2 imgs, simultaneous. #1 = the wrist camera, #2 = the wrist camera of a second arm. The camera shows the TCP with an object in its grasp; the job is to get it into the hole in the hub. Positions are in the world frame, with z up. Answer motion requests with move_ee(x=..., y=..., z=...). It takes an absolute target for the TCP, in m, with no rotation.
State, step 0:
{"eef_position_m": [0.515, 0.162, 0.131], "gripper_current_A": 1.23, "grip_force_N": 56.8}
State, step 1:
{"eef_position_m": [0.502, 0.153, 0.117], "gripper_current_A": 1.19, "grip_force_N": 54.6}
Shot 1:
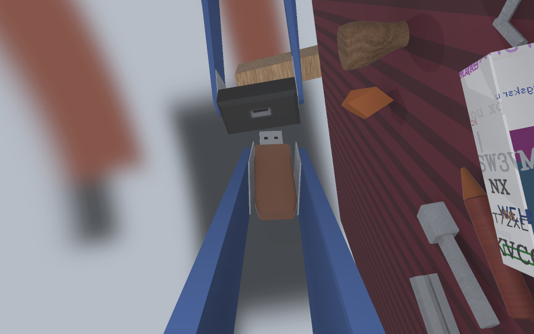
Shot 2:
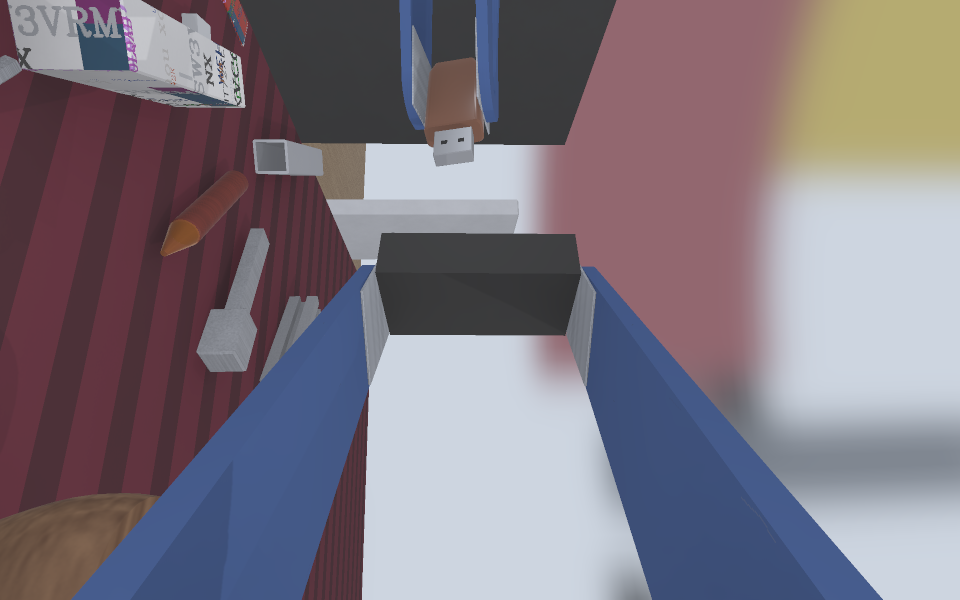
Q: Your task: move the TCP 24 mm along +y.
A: move_ee(x=0.502, y=0.177, z=0.117)
